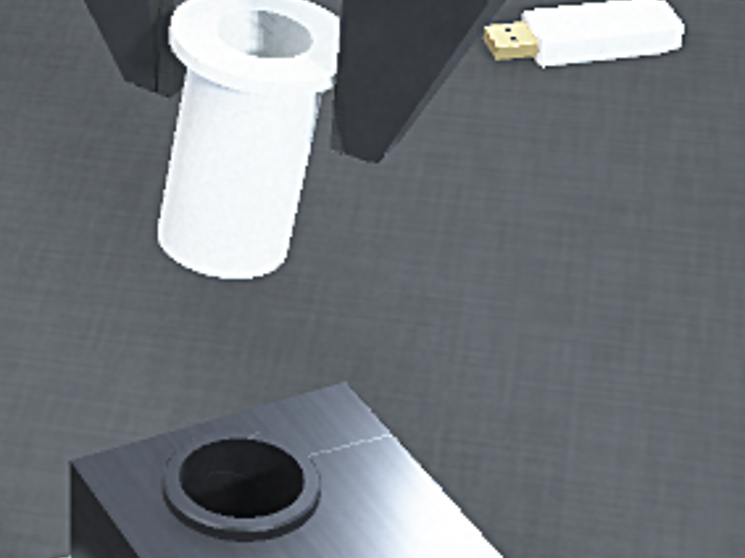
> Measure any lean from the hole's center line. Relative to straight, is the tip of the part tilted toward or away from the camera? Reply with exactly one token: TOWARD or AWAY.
TOWARD
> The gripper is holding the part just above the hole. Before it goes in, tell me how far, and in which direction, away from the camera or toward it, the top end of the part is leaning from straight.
2 degrees, away from the camera
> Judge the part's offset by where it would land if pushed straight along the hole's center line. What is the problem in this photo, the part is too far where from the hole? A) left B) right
A
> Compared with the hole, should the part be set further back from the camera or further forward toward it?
Further forward
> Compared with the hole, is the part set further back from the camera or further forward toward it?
Further back
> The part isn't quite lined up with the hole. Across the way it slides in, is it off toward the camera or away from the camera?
away
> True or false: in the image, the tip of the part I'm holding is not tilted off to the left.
False
